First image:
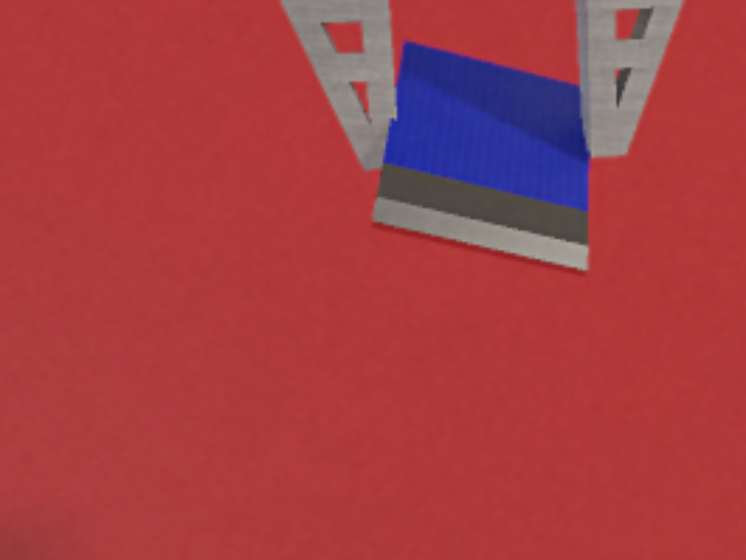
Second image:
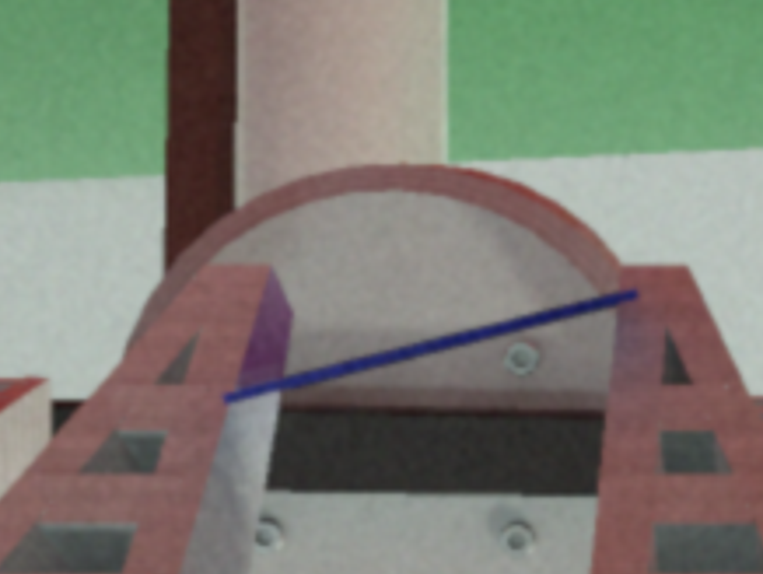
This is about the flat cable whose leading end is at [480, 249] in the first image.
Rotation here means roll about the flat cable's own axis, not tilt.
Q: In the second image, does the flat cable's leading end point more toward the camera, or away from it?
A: Away
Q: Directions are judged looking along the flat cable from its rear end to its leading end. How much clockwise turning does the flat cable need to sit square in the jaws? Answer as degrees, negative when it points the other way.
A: +14.5
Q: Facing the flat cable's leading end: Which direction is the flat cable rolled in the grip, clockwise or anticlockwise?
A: Clockwise
